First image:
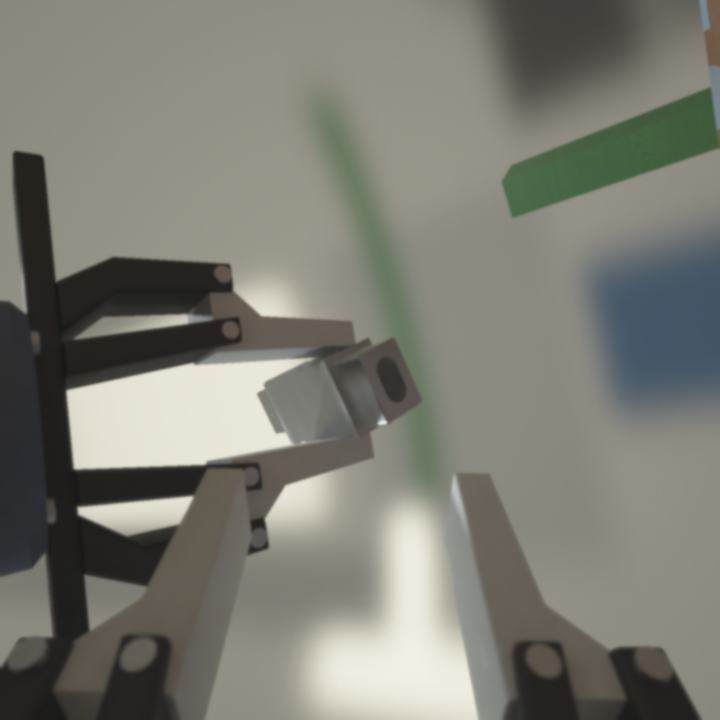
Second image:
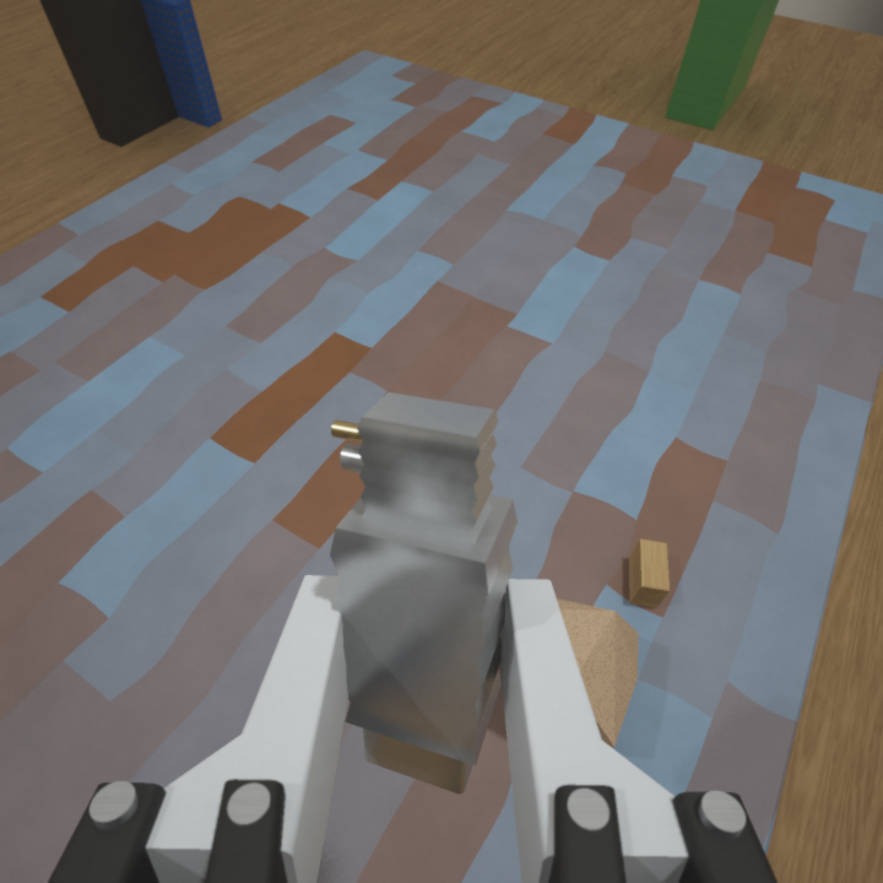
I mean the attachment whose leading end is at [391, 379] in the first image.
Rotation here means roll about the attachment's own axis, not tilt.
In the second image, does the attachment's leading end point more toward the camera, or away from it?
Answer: Away

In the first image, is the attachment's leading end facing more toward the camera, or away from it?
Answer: Toward

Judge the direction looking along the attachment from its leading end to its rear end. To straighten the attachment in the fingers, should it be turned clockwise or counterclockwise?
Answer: Clockwise
